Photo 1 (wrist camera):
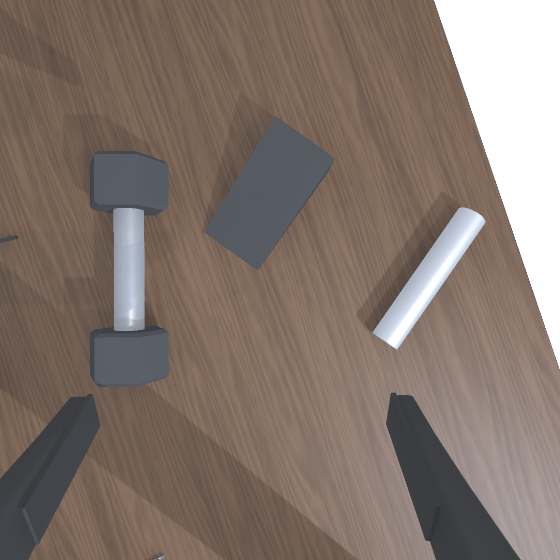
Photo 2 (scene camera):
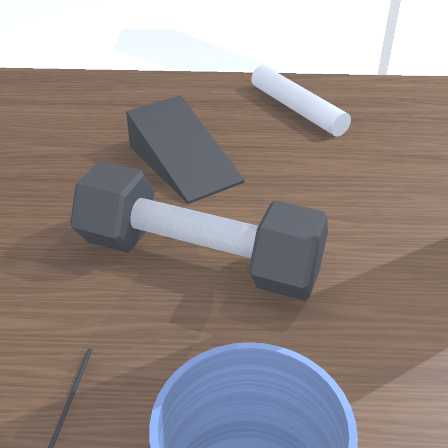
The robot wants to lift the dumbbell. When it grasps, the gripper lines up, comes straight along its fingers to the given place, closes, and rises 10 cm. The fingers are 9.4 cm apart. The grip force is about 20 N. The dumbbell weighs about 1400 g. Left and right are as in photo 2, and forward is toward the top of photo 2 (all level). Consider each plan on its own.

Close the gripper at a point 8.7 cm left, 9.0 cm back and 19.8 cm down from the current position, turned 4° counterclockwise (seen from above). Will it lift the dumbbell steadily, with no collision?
No

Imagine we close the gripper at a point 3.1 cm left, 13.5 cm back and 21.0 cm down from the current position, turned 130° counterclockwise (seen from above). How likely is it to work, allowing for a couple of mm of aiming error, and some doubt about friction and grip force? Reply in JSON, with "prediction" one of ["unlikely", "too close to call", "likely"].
{"prediction": "unlikely"}

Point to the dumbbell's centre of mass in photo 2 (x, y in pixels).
(197, 227)
